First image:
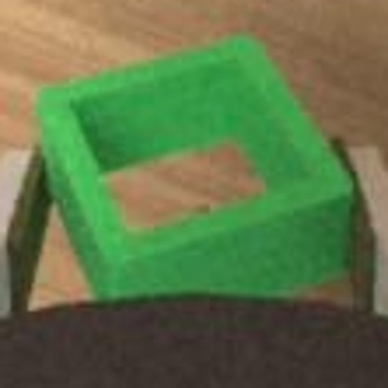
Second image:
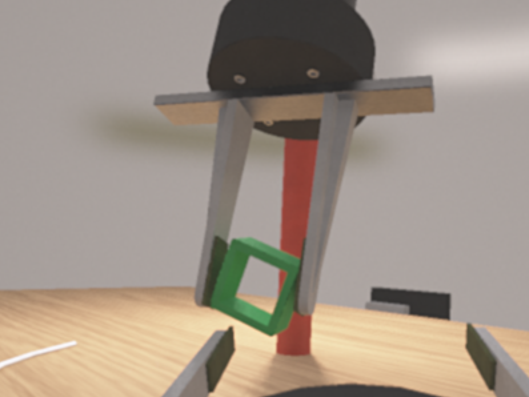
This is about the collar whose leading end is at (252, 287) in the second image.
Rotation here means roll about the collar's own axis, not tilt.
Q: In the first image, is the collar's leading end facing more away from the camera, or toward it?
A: Away

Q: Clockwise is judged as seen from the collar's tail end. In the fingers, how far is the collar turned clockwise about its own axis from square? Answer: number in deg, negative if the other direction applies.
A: -21

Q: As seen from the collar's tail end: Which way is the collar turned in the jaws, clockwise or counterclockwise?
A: Counterclockwise

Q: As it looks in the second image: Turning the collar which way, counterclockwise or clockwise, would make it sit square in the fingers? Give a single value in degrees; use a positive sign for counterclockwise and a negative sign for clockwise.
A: 21

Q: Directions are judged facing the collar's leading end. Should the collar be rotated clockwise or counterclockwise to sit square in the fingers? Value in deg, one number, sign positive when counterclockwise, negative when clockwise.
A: 21
